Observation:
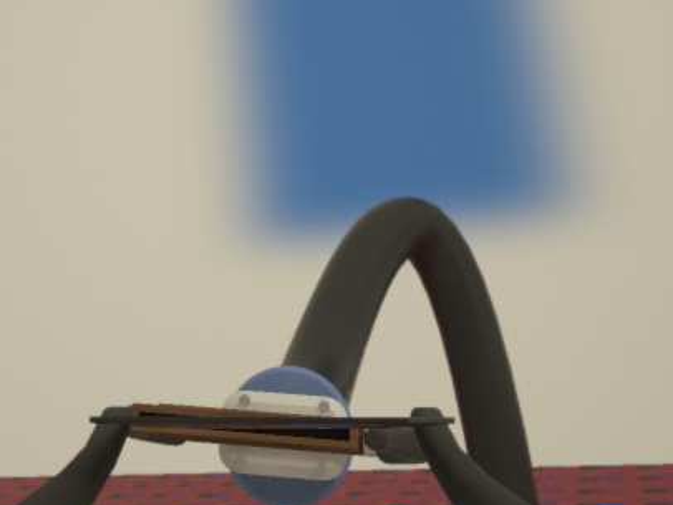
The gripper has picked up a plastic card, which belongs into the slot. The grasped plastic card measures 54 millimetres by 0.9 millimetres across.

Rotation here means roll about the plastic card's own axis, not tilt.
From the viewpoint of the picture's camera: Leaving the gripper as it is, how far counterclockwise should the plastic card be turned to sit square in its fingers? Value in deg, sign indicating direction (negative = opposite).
0
